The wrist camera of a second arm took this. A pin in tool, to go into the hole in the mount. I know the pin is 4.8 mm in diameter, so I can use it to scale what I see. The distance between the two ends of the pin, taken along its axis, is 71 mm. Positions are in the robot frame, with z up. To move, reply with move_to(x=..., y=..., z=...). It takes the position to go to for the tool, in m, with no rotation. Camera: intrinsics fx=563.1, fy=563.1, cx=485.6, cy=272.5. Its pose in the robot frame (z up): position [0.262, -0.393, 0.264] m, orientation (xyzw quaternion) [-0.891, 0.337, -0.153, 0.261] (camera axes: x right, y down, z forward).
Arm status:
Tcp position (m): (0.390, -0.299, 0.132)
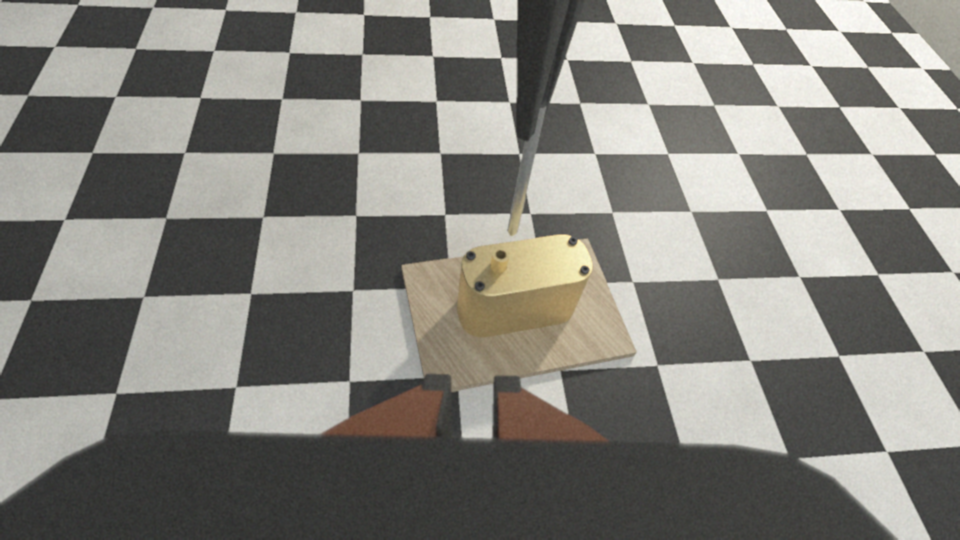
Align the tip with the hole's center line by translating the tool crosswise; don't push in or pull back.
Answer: move_to(x=0.384, y=-0.300, z=0.132)
